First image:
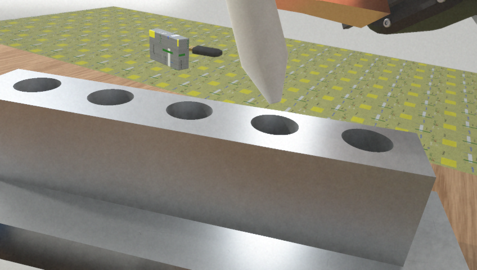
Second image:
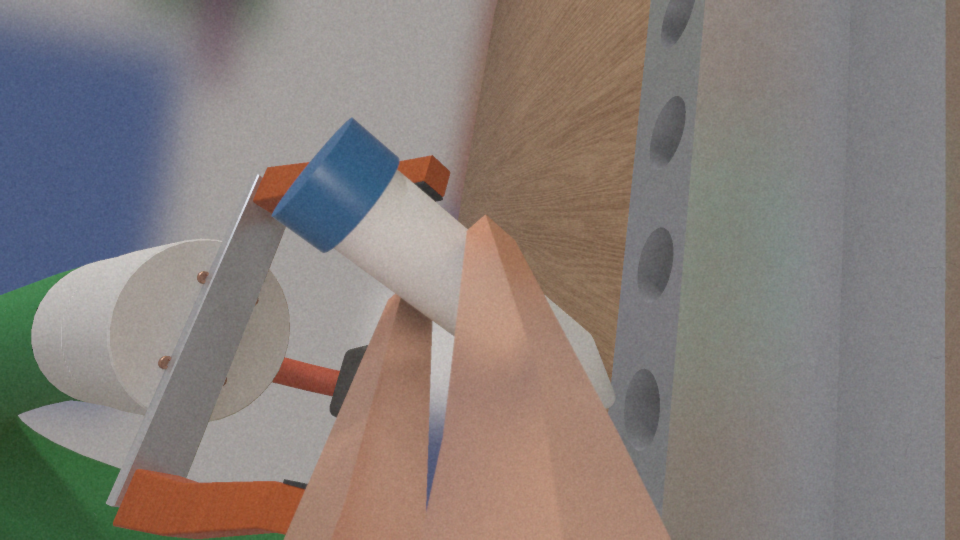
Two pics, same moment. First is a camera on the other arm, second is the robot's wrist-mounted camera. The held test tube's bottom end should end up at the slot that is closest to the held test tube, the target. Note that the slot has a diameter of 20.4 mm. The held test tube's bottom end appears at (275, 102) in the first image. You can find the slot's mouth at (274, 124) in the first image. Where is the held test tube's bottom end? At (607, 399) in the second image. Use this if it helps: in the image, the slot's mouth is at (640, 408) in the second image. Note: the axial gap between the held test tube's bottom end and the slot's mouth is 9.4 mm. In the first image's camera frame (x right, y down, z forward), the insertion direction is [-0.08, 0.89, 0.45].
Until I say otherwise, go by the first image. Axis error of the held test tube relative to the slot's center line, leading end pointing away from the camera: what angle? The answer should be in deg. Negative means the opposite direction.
-26

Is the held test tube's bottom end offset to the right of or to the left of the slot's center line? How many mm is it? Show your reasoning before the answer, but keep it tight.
Leading end at (275, 102), slot at (274, 124)
Gap along the axis ≈ 9.4 mm
Pushed straight in, it lands at (272, 123)
Its miss has a component of 2.4 px to the left
Scale that way ≈ 2.39 px/mm
Offset = 2.4 / 2.39 = 1.0 mm
Answer: 1.0 mm left

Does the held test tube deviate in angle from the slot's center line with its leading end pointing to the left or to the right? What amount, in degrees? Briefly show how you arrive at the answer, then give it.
Leading end at (275, 102)
30 mm back along its center line: (257, 31)
If it were straight, that would be at (284, 28)
The difference has a component of 27.5 px to the left
At about 2.54 px/mm, that's 27.5 / 2.54 = 10.8 mm
Its back end leans asin(10.8 / 30) = 21° that way, so its leading end points to the right
Answer: 21° right

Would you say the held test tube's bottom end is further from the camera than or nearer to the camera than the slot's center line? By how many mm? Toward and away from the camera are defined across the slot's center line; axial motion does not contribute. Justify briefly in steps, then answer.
The first image: leading end at (275, 102), slot at (274, 124)
The second image: leading end at (607, 399), slot at (640, 408)
Let g be the gap along the axis, d the offset away from the first image's camera, and s the offset to the right in the first image
s ≈ -1.0 mm
In the first image it looks 8.9 mm out along the axis: 0.91 g + 0.41 d = 8.9
In the second image it looks 8.2 mm out along the axis: 0.91 g - 0.42 d - 0.02 s = 8.2
Solving: g = 9.4 mm, d = 0.9 mm
Answer: 0.9 mm further
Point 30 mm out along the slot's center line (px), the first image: (284, 53)
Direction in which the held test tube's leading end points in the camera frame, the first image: [0.24, 0.97, -0.02]
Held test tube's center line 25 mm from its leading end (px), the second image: (541, 348)
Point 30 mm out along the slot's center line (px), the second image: (527, 392)
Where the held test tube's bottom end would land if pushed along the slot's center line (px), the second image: (642, 404)

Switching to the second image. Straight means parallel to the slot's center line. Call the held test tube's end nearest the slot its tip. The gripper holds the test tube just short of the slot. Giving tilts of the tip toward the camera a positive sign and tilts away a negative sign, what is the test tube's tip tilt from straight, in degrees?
-25°
